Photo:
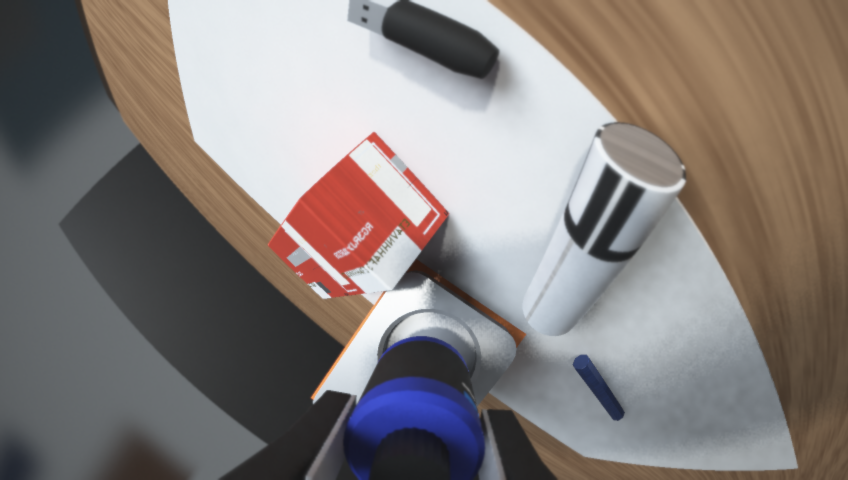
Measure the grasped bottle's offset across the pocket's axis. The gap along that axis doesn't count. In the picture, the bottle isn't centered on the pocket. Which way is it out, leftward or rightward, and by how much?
Leftward, 1 mm
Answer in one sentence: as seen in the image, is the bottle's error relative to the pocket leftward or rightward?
Its error is leftward.
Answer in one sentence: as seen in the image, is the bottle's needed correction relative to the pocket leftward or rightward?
Its needed correction is rightward.
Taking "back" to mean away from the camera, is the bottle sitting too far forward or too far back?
too far back
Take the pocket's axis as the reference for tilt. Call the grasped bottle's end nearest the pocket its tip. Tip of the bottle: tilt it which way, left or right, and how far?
3° to the right
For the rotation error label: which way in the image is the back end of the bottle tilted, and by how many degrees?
Right, 3°
